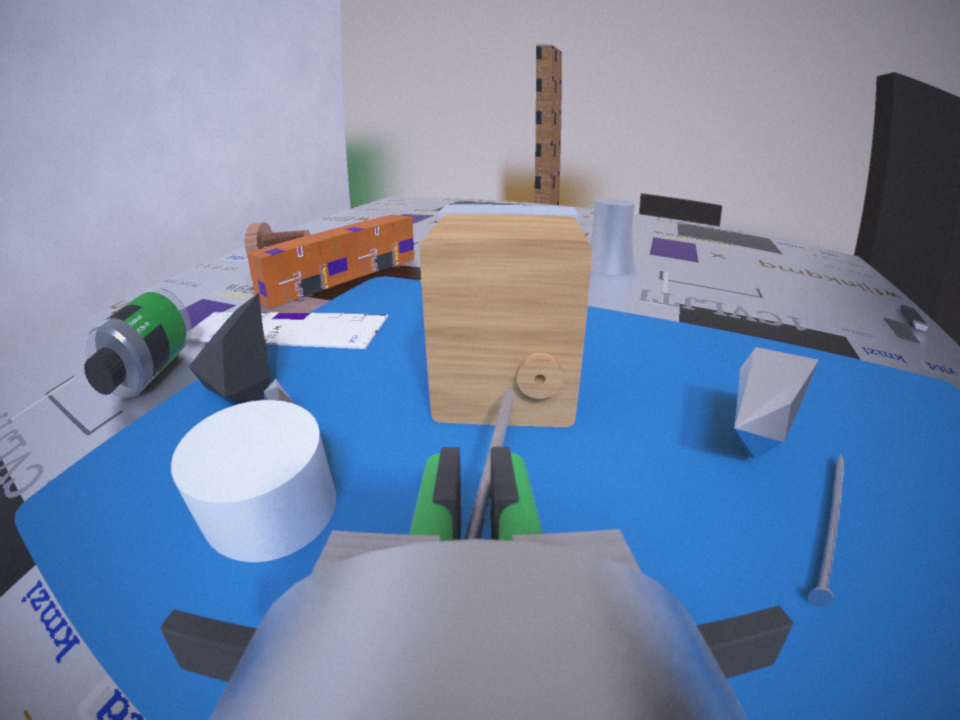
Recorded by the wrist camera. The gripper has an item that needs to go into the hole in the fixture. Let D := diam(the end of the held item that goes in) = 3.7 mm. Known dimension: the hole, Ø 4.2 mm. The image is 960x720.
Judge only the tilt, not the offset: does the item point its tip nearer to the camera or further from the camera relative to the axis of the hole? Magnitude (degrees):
0°

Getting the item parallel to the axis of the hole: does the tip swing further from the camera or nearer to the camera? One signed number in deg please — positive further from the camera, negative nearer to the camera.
0

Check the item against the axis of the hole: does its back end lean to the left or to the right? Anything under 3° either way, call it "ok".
left
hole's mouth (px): (540, 379)
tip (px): (510, 386)
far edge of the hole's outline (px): (540, 384)
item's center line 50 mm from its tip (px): (487, 481)
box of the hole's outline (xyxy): [534, 374, 545, 384]
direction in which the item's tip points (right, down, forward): [0.18, -0.47, 0.87]
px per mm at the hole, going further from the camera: 2.3
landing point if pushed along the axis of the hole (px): (511, 380)
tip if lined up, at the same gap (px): (540, 385)
